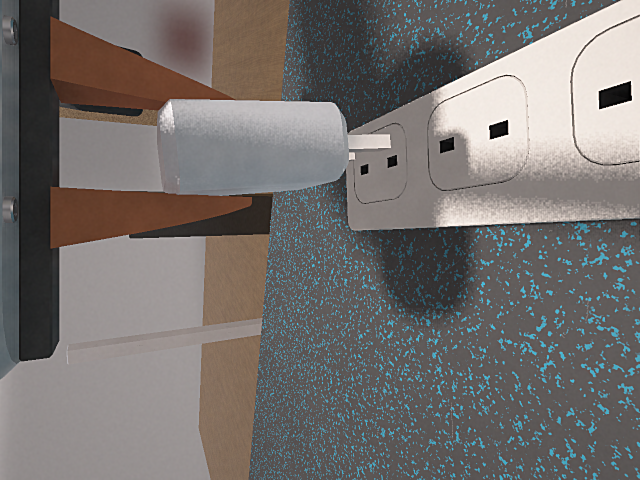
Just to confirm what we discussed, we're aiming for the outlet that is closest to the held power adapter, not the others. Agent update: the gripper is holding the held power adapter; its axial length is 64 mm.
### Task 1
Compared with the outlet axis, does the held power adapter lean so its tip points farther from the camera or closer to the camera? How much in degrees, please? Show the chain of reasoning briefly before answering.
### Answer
If it were straight, the held power adapter would be seen about 56° from end-on
It's seen about 59° from end-on
Its tail end leans 59 - 56 = 3° farther from the camera, so its tip points closer to the camera
=> 3 degrees closer
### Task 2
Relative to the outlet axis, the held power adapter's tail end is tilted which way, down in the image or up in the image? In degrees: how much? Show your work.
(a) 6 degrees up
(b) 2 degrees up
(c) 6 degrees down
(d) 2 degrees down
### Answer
Tip at [367, 149]
50 mm back along its center line: [213, 155]
If it were straight, that would be at [214, 136]
The difference has a component of 18.9 px down in the image
At about 3.69 px/mm, that's 18.9 / 3.69 = 5.1 mm
Its tail end leans asin(5.1 / 50) = 6° that way, so its tip points up in the image
=> c
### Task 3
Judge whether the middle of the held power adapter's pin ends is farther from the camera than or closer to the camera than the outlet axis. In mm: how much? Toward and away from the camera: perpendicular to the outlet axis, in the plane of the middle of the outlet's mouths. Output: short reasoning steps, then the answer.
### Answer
Tip at [367, 149], outlet at [470, 138]
Gap along the axis ≈ 34.6 mm
Pushed straight in, it lands at [444, 156]
Its miss has a component of 22.4 px farther from the camera
Scale that way ≈ 2.12 px/mm
Offset = 22.4 / 2.12 = 10.6 mm
=> 10.6 mm farther
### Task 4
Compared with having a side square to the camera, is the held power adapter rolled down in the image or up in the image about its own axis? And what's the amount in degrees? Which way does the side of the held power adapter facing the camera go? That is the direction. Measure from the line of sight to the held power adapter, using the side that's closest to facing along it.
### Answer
9 degrees up
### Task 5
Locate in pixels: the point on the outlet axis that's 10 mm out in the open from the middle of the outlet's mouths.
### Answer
[449, 135]
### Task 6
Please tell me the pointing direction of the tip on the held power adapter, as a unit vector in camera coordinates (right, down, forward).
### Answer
[0.91, -0.11, 0.39]
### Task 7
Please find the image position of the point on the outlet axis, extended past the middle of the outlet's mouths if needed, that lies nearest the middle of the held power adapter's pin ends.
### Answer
[389, 128]
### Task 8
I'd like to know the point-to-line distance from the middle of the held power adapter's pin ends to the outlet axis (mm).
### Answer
12.8
